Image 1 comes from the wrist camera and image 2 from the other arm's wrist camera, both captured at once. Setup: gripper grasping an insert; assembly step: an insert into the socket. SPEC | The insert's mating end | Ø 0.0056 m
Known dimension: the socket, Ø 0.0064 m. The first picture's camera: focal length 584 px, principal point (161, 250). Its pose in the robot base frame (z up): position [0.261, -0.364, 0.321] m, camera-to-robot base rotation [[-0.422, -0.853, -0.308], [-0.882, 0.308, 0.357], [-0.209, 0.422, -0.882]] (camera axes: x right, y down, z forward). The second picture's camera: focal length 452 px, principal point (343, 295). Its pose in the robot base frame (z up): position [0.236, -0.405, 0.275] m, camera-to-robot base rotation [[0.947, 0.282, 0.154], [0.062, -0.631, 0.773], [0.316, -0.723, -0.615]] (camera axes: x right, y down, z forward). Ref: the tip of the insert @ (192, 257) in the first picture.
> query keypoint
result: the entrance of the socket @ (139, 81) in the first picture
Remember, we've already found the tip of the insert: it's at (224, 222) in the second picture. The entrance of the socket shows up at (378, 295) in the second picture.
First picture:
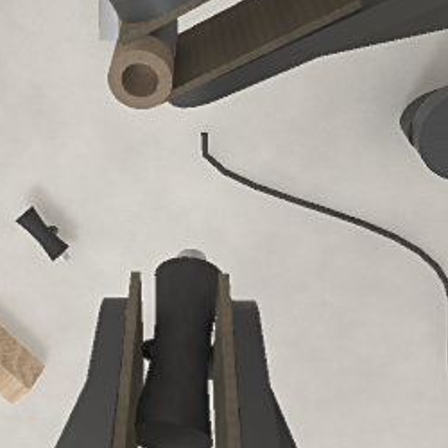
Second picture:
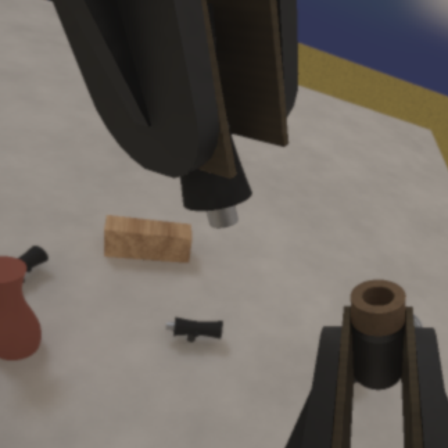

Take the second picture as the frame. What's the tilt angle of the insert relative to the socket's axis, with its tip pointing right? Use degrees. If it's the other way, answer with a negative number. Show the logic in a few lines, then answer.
Tip at (224, 222)
10 mm back along its center line: (211, 171)
If it were straight, that would be at (213, 173)
The difference has a component of 2.4 px left
At about 5.62 px/mm, that's 2.4 / 5.62 = 0.4 mm
Its tail end leans asin(0.4 / 10) = 2° that way, so its tip points right
=> 2

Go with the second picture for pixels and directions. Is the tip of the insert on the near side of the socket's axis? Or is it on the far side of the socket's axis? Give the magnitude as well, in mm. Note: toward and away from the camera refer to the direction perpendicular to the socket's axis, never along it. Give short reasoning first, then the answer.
The second picture: tip at (224, 222), socket at (378, 295)
The first picture: tip at (192, 257), socket at (139, 81)
Let g be the gap along the axis, d the offset away from the second picture's camera, and s the offset to the right in the second picture
s ≈ -28.4 mm
In the second picture it looks 13.9 mm out along the axis: 0.79 g + 0.6 d + 0.12 s = 13.9
In the first picture it looks 15.9 mm across the axis (right is positive): -0.63 d - 0.77 s = 15.9
Solving: g = 14.7 mm, d = 9.5 mm
=> Far side, 9.5 mm

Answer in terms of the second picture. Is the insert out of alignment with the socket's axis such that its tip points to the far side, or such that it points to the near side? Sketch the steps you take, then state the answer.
If it were straight, the insert would be seen about 63° from end-on
It's seen about 70° from end-on
Its tail end leans 70 - 63 = 7° to the far side, so its tip points to the near side
=> Near side
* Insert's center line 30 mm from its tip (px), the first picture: (174, 407)
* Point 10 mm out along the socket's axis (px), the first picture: (133, 112)
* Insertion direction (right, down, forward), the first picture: [0.07, -0.71, 0.70]
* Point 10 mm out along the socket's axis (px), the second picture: (378, 253)
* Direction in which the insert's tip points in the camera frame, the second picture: [0.10, 0.85, 0.52]
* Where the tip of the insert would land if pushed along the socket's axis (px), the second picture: (238, 283)
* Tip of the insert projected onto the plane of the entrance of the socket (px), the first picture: (194, 207)

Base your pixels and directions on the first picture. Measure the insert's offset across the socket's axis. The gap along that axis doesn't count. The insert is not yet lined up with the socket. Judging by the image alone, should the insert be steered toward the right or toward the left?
Toward the left
